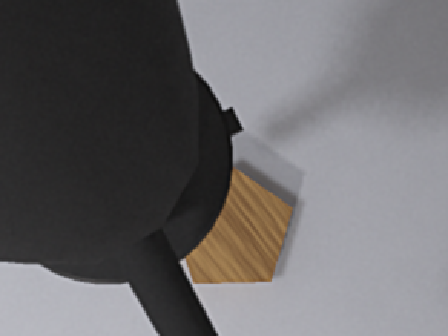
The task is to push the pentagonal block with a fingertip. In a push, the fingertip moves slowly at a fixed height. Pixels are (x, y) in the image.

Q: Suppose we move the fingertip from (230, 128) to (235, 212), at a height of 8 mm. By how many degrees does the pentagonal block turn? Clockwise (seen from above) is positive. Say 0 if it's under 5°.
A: 0
